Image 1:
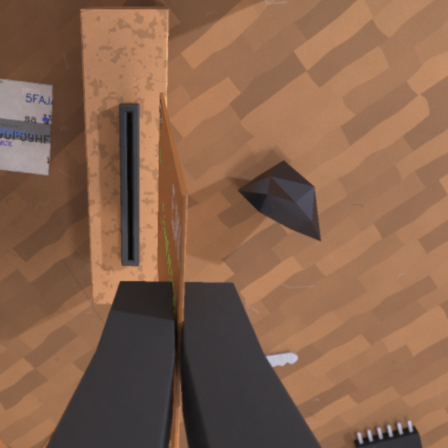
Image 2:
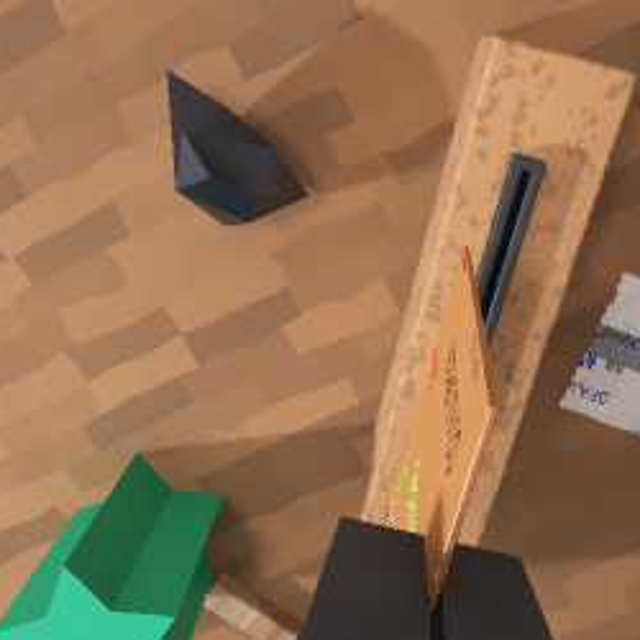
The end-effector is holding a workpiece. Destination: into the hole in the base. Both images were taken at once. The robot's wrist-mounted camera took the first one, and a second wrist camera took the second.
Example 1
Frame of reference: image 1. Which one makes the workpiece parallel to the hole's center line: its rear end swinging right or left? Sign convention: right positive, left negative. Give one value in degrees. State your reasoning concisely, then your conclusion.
Tip at [159, 183]
50 mm back along its center line: [168, 255]
If it were straight, that would be at [158, 253]
The difference has a component of 9.9 px right
At about 4.51 px/mm, that's 9.9 / 4.51 = 2.2 mm
Its rear end leans asin(2.2 / 50) = 3° that way, so its tip points left
Answer: -3

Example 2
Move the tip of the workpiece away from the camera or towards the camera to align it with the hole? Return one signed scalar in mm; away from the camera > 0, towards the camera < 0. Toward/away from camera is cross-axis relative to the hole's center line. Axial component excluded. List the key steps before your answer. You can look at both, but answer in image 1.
Image 1: tip at [159, 183], hole at [129, 191]
Image 2: tip at [425, 390], hole at [486, 306]
Let g be the gap along the axis, d the offset away from image 1's camera, and s the offset to the right in image 1
s ≈ 9.5 mm
In image 1 it looks -3.6 mm out along the axis: 0.32 g + 0.94 d - 0.07 s = -3.6
In image 2 it looks 10.4 mm out along the axis: 0.26 g - 0.73 d - 0.63 s = 10.4
Solving: g = 27.7 mm, d = -12.6 mm
Answer: +12.6

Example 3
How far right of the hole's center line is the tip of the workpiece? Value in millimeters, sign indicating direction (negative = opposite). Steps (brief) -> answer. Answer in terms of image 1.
Tip at [159, 183], hole at [129, 191]
Gap along the axis ≈ 27.8 mm
Pushed straight in, it lands at [160, 159]
Its miss has a component of 27.3 px right
Scale that way ≈ 2.85 px/mm
Offset = 27.3 / 2.85 = 9.6 mm
Answer: +9.6

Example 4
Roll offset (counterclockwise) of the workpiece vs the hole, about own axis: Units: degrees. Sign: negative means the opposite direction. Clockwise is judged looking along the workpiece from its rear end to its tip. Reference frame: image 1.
0
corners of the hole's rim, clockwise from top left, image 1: [126, 114], [131, 114], [132, 259], [127, 259]
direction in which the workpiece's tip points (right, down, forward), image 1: [-0.01, -0.43, 0.90]
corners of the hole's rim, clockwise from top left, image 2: [522, 173], [531, 175], [454, 425], [446, 423]
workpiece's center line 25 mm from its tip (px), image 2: [423, 438]
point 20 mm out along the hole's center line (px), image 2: [495, 333]
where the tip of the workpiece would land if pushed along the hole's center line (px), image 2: [421, 347]

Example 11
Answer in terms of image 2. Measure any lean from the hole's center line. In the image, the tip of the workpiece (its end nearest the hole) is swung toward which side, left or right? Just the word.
right
